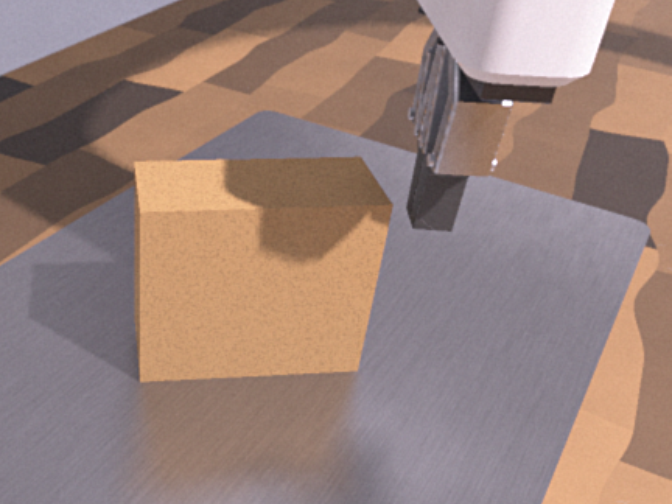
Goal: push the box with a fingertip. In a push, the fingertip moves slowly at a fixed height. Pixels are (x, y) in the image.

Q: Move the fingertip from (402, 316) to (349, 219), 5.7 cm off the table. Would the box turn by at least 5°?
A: Yes.
